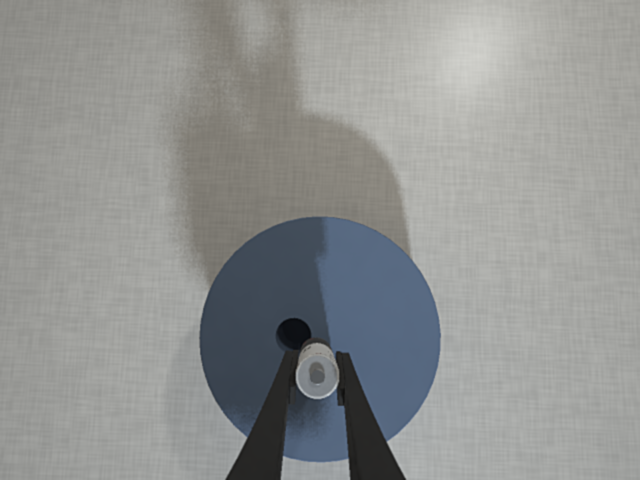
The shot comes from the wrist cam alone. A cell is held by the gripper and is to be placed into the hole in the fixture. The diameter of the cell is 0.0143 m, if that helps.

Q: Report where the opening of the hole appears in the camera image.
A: [293, 336]
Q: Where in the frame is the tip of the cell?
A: [316, 353]
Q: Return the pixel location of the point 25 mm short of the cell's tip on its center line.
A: [316, 363]
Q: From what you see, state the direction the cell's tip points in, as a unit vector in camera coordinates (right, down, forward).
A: [-0.02, 0.13, 0.99]
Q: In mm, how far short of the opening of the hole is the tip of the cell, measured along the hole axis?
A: Unclear from nearly end-on: roughly 0 to 8 mm. A side view would help.
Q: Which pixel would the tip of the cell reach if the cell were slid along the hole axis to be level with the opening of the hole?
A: [316, 352]
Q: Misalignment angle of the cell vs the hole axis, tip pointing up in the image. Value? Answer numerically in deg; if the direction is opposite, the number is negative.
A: -1.5
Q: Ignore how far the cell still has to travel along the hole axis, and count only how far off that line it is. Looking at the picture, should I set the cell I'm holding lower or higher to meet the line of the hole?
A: higher
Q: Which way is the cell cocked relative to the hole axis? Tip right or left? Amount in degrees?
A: 1.6° left
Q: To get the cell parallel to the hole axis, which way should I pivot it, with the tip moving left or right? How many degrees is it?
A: 1.6° right
